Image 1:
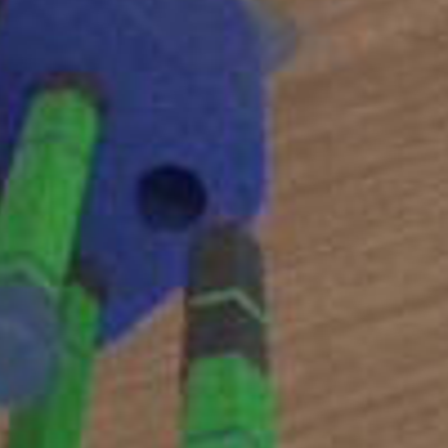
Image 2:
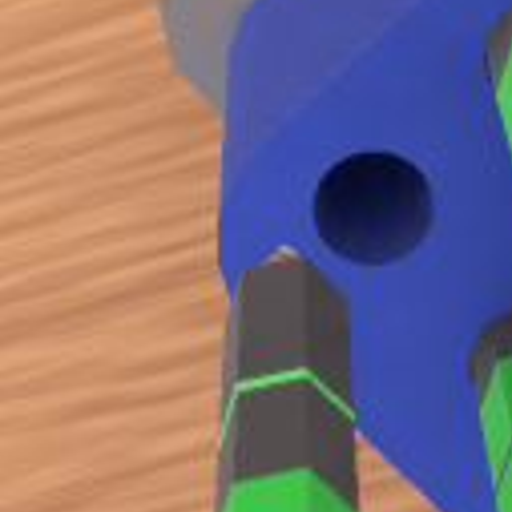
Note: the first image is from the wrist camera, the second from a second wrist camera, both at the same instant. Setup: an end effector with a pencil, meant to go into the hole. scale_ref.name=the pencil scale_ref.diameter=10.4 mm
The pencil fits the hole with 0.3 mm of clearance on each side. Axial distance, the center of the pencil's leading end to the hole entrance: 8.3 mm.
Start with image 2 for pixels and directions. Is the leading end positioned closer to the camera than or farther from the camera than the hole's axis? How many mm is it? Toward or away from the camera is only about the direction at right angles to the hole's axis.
farther, 0.6 mm
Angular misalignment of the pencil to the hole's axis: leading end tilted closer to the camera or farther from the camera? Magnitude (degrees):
closer, 2°
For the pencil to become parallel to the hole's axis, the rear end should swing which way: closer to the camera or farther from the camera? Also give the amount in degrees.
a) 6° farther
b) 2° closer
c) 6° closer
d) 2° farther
b
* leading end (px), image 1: (224, 216)
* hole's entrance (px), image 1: (169, 198)
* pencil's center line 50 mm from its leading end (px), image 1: (224, 392)
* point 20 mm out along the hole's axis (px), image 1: (164, 261)
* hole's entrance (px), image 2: (373, 208)
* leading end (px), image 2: (286, 252)
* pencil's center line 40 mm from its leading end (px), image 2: (286, 466)
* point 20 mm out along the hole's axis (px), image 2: (382, 289)
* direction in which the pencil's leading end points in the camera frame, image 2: [0.00, -0.37, 0.93]
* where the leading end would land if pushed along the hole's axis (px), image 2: (285, 219)
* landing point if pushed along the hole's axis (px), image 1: (224, 192)
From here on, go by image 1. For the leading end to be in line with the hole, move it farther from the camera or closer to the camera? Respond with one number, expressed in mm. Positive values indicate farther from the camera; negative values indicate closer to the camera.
1.4
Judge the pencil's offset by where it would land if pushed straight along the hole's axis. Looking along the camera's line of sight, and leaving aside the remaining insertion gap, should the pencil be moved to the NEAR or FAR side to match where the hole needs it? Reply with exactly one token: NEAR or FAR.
FAR
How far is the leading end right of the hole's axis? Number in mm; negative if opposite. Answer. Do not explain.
7.8
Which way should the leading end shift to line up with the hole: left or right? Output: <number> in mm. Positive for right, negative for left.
-7.8
